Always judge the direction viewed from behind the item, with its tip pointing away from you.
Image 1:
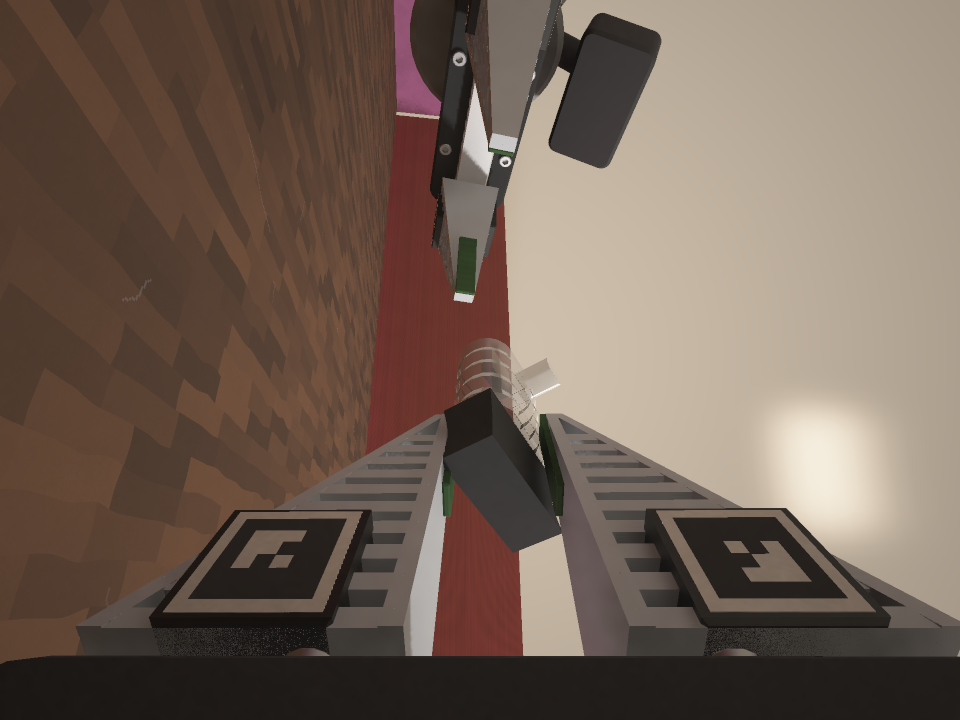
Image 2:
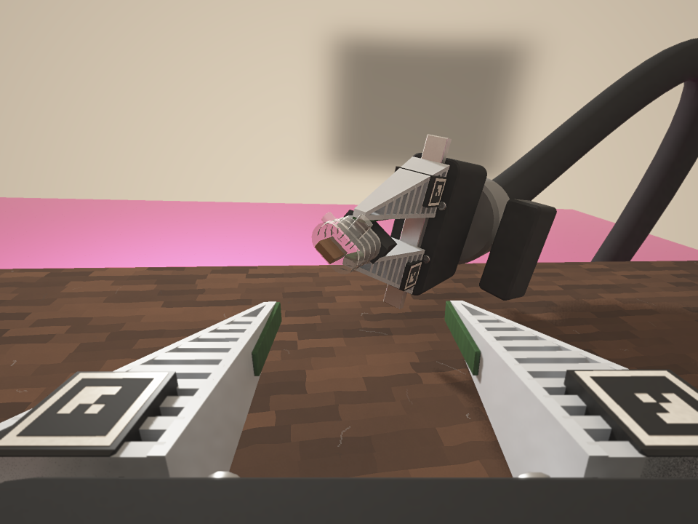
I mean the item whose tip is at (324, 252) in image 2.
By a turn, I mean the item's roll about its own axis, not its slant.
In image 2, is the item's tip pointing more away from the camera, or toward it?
toward
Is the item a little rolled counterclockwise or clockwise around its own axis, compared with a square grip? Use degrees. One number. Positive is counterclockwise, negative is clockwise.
30
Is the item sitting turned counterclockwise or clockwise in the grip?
counterclockwise
